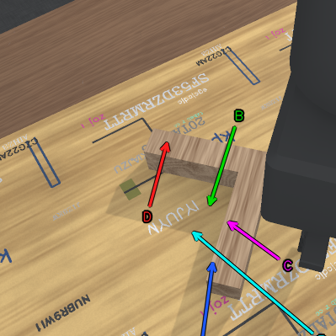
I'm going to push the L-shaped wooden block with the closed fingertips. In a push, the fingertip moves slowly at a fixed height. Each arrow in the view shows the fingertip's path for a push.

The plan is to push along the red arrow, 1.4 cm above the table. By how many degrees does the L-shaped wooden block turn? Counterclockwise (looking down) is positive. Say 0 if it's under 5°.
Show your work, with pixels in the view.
The push goes from [149, 205] to [166, 143].
In the view, it goes mostly up.
The center of mass is at [223, 194]. Projected to the push's height, it's at [222, 190].
The push's line passes left of the center of mass.
Pushing up, left of the center of mass, turns it clockwise.
Answer: -21
